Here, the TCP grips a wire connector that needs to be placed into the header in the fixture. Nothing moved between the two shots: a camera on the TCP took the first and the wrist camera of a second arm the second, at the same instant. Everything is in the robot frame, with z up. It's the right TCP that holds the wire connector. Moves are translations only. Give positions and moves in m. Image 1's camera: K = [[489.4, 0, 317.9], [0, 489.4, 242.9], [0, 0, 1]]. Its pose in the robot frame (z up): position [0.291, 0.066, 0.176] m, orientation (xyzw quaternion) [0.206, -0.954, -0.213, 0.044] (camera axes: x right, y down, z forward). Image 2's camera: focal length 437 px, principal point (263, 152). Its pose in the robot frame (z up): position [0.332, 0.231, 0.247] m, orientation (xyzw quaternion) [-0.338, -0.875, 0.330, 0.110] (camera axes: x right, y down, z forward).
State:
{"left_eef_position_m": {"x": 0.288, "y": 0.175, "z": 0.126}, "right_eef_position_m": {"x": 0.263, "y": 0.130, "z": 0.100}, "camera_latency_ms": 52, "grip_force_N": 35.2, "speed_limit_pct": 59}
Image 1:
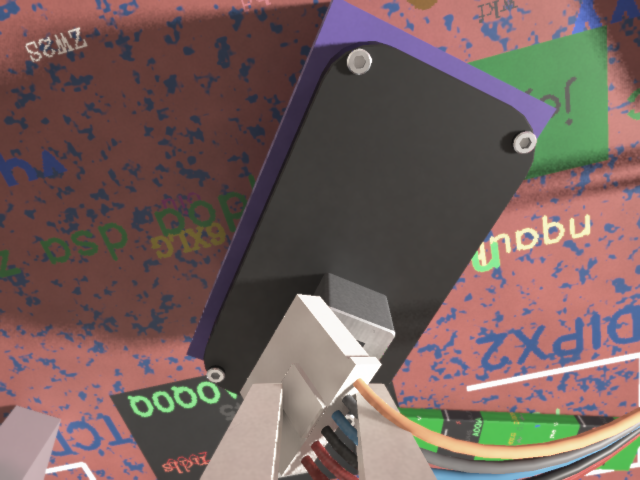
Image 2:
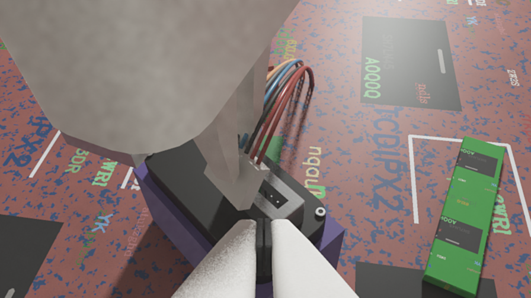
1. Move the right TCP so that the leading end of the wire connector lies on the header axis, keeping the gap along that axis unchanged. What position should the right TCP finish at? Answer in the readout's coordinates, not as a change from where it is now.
{"x": 0.248, "y": 0.138, "z": 0.100}
